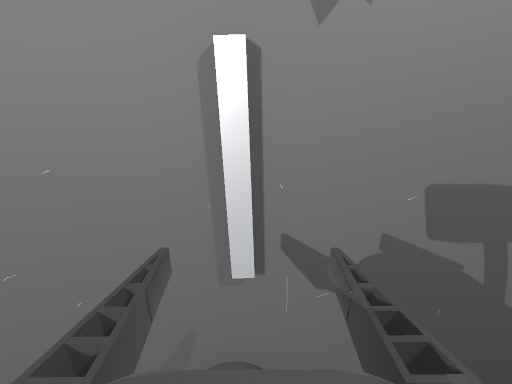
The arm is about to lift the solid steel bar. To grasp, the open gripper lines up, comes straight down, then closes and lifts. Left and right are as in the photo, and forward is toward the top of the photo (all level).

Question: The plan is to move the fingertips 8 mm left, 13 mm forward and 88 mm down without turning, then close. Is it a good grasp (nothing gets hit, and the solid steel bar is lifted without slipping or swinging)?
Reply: Yes
